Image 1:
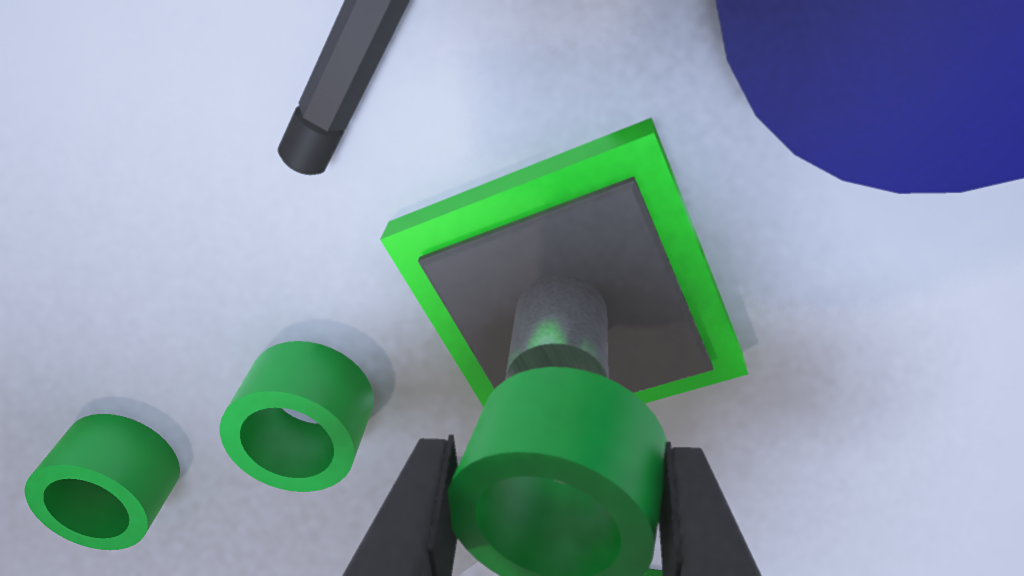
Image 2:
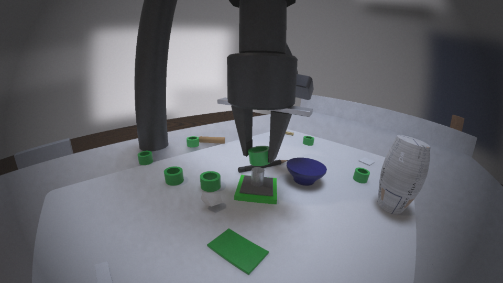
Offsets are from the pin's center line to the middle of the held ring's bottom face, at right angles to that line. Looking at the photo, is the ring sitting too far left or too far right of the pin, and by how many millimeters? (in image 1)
Too far right, 3.1 mm
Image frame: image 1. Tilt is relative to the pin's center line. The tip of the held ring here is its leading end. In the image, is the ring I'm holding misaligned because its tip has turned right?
Yes
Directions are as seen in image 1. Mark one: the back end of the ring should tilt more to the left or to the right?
right
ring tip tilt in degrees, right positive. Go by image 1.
10
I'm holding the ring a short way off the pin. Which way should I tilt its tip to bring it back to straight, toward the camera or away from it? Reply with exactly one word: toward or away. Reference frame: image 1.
away
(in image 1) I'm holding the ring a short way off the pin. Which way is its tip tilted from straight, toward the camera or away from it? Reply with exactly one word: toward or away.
toward
